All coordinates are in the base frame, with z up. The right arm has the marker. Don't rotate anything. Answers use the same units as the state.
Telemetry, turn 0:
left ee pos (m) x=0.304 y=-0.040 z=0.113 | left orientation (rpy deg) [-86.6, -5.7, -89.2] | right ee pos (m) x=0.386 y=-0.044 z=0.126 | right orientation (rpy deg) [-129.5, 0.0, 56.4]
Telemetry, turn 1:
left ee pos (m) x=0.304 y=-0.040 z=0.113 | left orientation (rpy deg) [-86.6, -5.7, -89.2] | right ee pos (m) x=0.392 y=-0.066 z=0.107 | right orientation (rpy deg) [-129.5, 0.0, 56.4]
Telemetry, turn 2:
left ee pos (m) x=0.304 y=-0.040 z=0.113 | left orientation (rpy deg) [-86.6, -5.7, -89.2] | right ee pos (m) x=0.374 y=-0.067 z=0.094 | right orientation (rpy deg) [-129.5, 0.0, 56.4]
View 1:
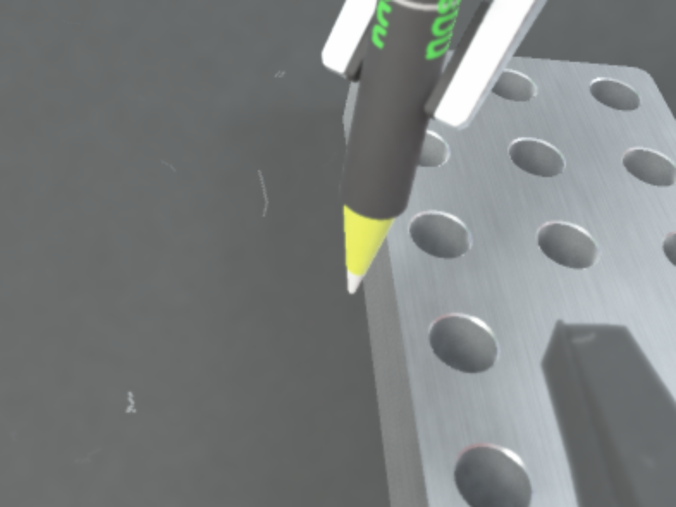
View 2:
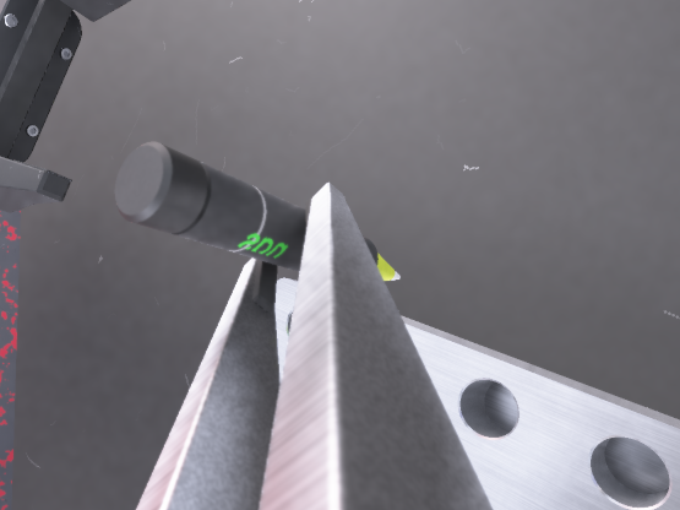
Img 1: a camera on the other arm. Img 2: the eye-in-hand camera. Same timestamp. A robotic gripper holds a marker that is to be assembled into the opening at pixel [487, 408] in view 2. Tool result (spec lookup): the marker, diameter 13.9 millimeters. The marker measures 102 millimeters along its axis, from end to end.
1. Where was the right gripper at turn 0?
x=0.386 y=-0.044 z=0.126
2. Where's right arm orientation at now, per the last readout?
[-129.5, 0.0, 56.4]
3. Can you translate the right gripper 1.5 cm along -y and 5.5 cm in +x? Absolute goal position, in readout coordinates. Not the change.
x=0.429 y=-0.082 z=0.094
